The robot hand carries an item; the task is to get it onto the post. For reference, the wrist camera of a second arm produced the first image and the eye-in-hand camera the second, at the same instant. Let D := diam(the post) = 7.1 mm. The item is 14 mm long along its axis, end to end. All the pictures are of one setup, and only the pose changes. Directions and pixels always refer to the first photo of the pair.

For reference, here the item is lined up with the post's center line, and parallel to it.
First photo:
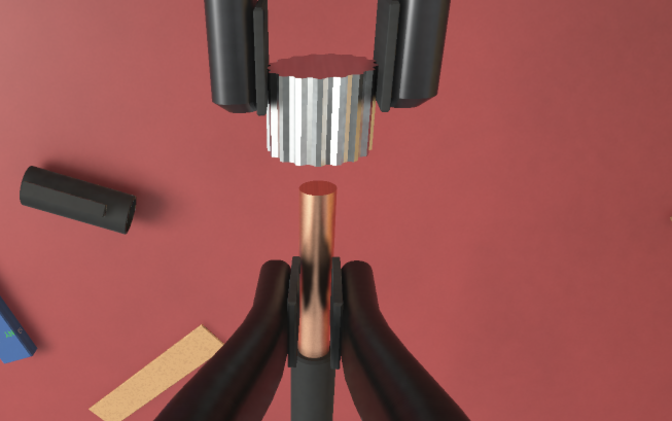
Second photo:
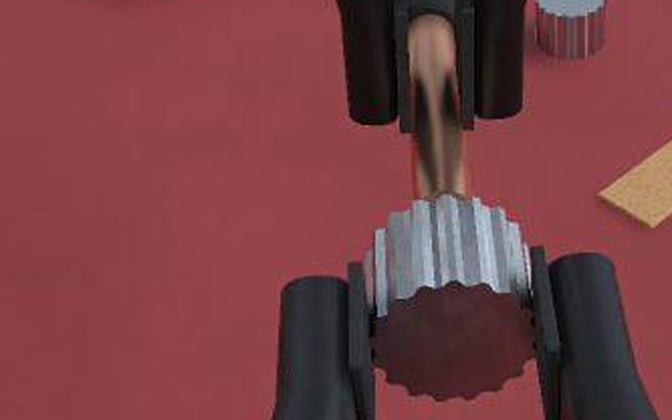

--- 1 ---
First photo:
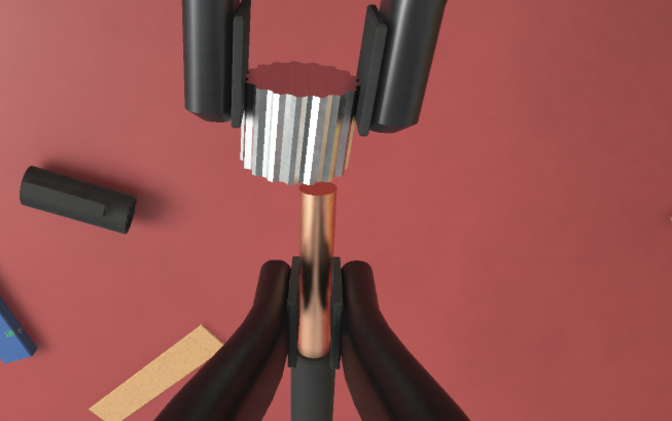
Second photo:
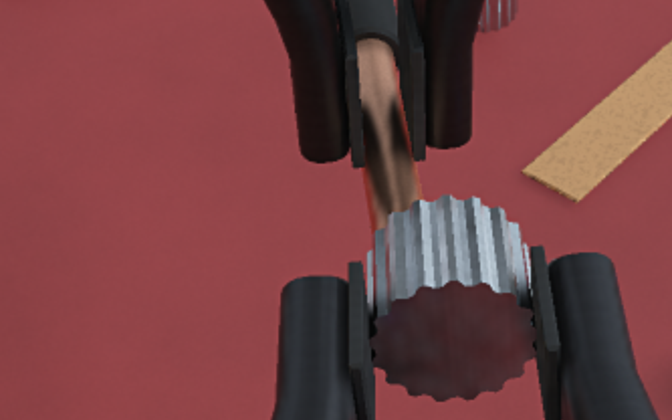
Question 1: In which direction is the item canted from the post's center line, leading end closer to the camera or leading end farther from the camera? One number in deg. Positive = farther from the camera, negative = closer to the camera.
3.2

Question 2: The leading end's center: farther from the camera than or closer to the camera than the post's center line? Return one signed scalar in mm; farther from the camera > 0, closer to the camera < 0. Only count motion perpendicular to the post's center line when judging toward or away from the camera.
-5.3

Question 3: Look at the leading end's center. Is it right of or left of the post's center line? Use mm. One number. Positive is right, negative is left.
-4.4

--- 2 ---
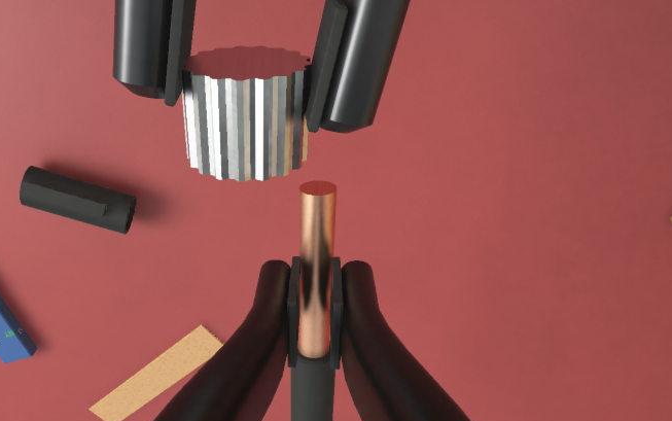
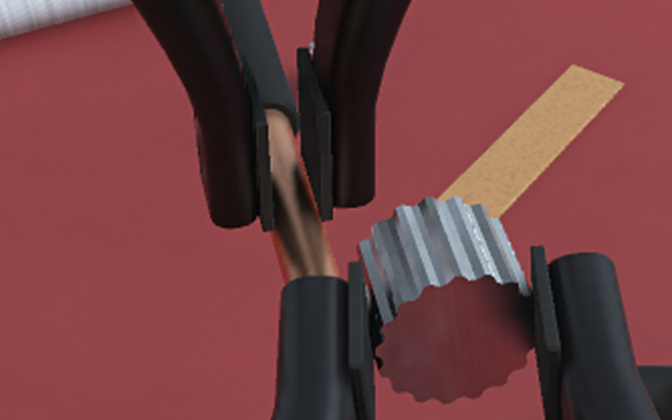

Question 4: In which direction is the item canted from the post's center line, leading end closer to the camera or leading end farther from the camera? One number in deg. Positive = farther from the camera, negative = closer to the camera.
2.5

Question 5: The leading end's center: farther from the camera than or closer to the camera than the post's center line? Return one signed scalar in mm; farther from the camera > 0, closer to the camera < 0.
-14.9

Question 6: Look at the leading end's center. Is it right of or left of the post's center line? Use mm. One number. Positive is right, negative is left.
-12.1

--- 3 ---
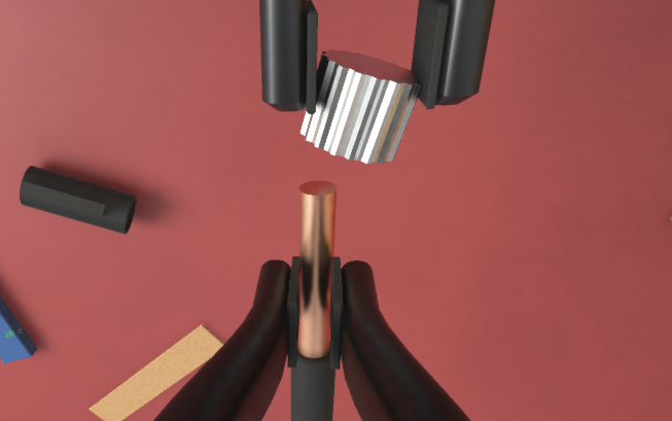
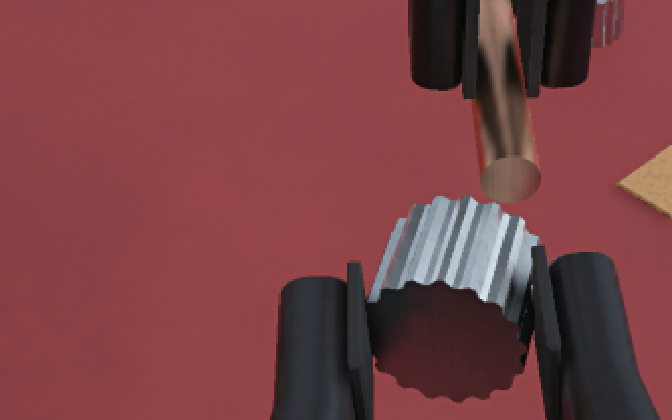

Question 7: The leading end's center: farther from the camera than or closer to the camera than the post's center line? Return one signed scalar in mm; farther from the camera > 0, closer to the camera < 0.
6.3

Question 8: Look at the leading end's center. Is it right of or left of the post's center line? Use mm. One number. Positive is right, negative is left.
5.2
